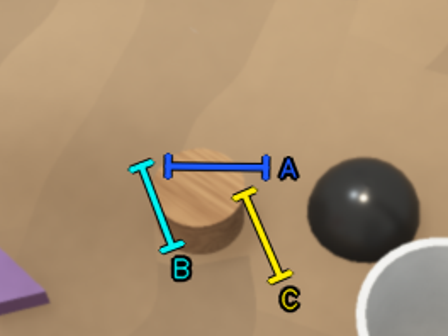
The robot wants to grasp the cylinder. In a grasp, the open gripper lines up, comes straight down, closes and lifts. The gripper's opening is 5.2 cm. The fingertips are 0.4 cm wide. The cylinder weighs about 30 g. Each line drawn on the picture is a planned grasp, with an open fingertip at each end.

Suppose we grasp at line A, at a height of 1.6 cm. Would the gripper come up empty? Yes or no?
Yes
